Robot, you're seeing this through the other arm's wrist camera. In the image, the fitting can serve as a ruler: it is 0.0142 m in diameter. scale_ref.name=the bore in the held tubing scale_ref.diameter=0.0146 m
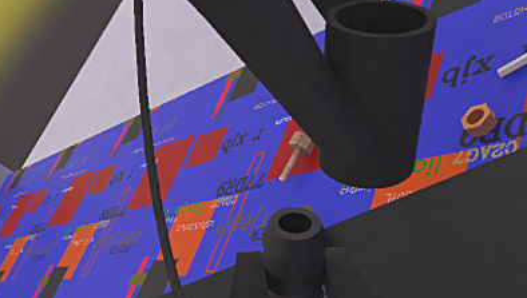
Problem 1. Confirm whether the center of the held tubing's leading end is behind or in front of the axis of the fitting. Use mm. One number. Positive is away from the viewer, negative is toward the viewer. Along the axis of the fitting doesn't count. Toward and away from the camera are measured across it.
-4
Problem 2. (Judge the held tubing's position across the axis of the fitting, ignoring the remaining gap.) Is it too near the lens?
Yes
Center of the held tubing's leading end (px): (365, 163)
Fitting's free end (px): (295, 222)
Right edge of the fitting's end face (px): (321, 224)
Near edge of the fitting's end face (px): (292, 239)
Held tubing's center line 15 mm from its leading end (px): (372, 90)
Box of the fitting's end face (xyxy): [268, 206, 321, 239]
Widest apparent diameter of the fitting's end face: 53 px
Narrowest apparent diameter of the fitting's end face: 33 px
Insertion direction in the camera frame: [0.04, 0.82, 0.57]
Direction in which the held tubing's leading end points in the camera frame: [0.04, 0.83, 0.56]
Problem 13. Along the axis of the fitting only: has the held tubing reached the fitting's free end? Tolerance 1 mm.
No
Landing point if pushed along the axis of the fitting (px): (357, 239)
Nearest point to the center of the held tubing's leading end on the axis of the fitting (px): (297, 147)
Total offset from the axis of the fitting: 13 mm
